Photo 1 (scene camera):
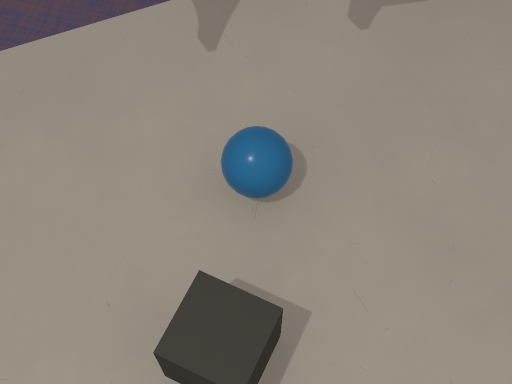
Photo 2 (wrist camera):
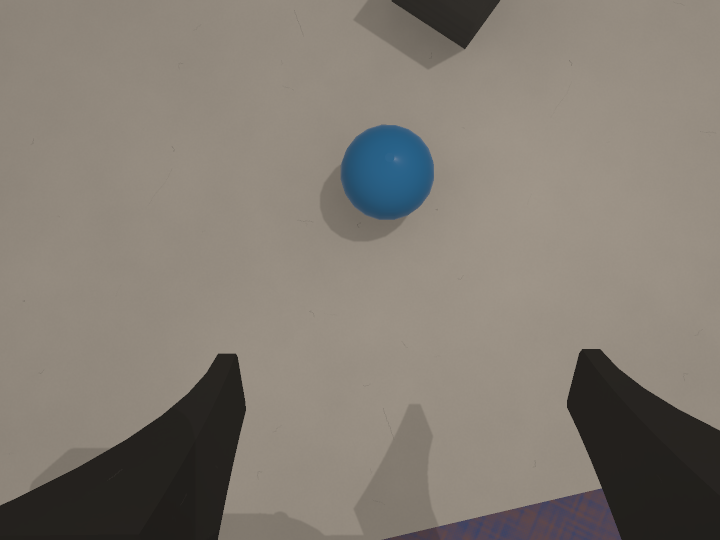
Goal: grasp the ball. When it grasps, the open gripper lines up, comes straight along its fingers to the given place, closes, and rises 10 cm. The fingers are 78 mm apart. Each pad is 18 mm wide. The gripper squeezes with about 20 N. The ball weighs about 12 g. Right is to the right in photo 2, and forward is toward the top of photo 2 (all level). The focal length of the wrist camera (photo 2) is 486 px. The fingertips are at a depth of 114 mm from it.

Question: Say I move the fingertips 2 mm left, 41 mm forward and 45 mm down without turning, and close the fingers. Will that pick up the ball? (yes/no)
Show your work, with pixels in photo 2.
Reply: Open fingertips: (272, 241) and (503, 238)
Their height above the table: 25 mm
Way in: clear.
Between the pads: nothing. They close 7 mm short of it.
Answer: no
